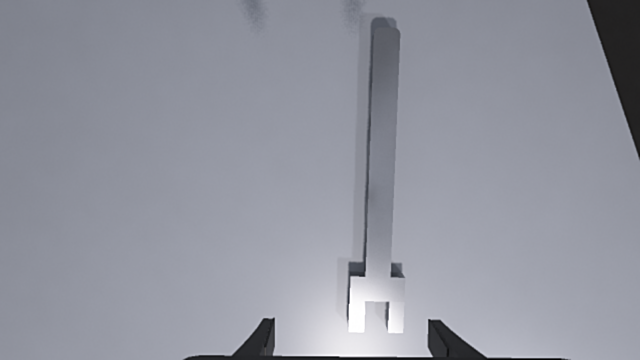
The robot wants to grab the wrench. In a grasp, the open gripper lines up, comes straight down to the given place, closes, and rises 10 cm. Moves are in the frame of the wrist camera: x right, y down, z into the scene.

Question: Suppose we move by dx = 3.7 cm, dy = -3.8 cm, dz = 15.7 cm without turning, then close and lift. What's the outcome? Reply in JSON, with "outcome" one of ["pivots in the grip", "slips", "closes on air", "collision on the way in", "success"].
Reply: {"outcome": "success"}

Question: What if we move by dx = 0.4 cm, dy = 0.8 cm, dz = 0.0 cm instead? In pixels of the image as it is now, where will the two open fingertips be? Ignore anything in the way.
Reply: (285, 353) and (438, 354)

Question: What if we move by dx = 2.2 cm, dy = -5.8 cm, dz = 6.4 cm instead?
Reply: (332, 169) and (433, 170)

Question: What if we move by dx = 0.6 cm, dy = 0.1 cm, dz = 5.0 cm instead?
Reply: (300, 288) and (408, 289)

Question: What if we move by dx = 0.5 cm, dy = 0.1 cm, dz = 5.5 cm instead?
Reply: (298, 286) and (403, 286)

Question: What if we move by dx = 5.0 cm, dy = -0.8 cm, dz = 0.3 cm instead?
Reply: (415, 306) and (565, 307)

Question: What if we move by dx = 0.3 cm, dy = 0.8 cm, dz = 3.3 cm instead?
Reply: (291, 316) and (411, 317)
